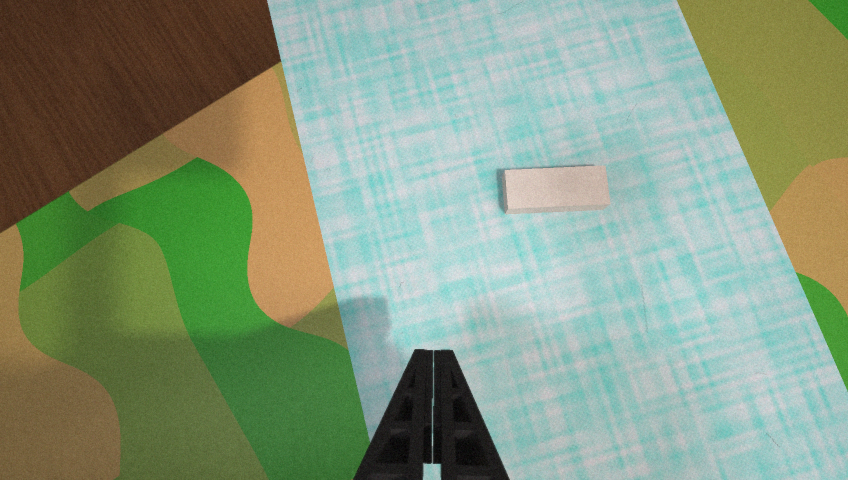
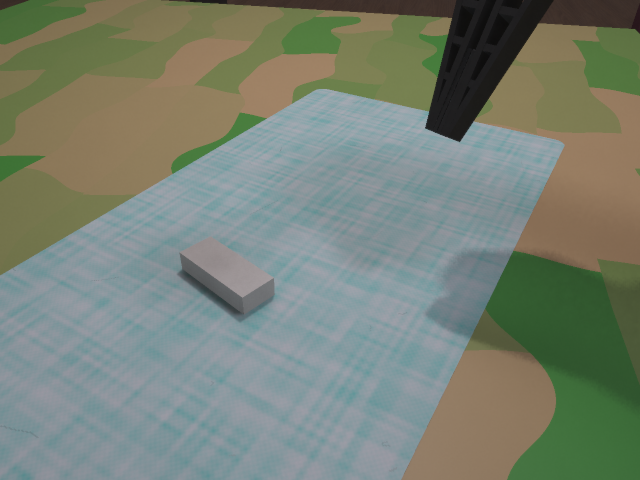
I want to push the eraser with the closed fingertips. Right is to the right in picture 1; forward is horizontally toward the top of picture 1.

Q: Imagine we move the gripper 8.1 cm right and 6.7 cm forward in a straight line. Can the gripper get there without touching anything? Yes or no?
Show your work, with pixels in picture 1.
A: Path of the gripper's tip: [433, 366] to [645, 184]
Height above the table: 8.2 cm to 8.2 cm
Nothing is in the way.
Answer: Yes
